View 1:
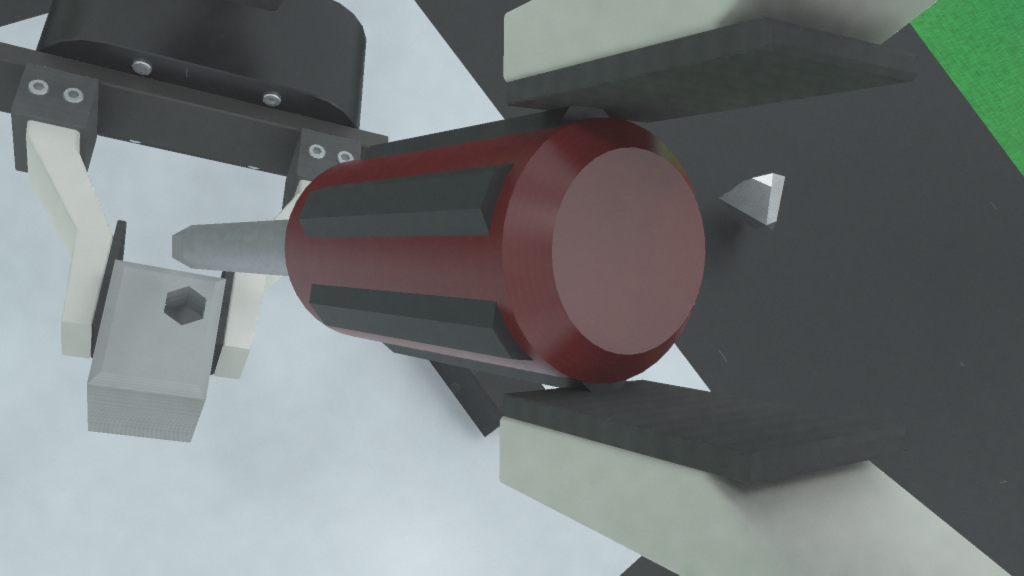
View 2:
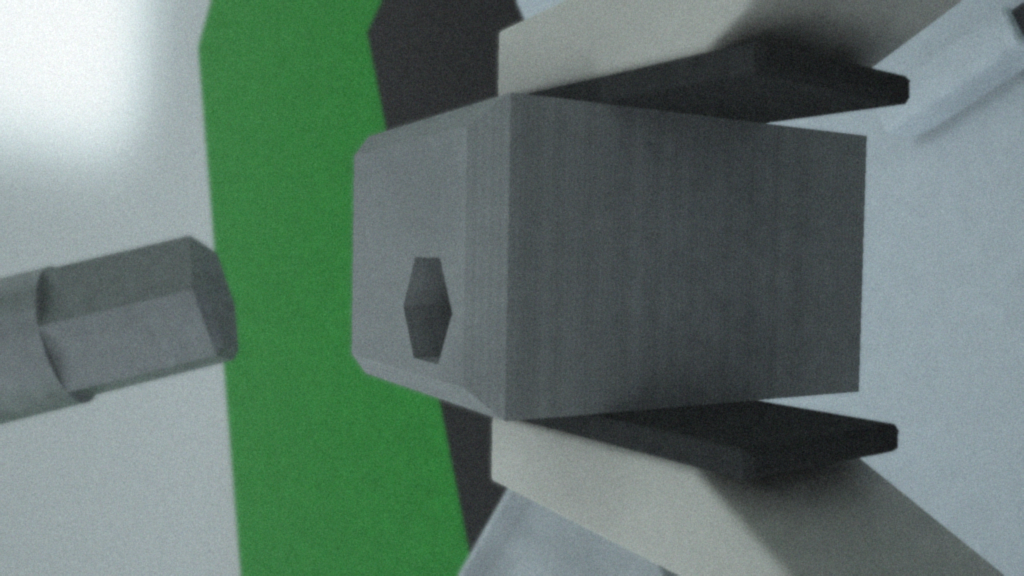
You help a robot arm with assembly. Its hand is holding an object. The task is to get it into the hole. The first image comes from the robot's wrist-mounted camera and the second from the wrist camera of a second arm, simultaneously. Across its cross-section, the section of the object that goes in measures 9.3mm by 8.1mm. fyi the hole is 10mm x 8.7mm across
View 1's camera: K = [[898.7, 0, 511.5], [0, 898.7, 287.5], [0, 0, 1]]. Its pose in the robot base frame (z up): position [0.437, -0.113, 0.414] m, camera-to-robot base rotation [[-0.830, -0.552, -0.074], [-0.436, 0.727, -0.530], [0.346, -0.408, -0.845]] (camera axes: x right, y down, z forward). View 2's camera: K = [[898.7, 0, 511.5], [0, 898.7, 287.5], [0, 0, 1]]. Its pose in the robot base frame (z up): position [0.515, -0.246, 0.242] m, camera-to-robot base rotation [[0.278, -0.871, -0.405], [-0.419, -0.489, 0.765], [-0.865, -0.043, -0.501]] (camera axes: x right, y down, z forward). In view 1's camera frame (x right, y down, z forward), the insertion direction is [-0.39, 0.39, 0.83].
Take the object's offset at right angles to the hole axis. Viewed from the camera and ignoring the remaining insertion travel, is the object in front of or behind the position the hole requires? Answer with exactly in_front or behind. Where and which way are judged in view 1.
behind
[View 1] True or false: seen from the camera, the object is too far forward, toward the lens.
False
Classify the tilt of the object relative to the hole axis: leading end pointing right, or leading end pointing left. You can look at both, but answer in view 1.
Left
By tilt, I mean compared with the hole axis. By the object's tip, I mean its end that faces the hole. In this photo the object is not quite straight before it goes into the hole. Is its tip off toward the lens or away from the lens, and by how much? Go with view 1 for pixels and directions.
Away from the lens, 23°
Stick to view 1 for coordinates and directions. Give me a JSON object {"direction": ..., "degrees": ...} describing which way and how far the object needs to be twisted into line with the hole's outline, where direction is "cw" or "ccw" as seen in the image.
{"direction": "cw", "degrees": 14}
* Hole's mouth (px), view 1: [185, 305]
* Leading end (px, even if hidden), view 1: [190, 246]
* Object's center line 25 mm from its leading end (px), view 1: [227, 247]
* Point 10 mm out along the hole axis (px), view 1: [189, 288]
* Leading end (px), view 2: [220, 297]
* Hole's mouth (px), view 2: [426, 309]
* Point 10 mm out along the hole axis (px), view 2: [308, 310]
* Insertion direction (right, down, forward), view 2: [0.87, 0.00, 0.49]
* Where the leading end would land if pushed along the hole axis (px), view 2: [459, 296]
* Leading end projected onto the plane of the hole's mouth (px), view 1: [183, 279]
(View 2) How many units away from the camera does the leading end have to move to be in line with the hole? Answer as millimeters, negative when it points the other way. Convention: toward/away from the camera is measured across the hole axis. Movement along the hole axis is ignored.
6.4
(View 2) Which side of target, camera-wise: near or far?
Near.
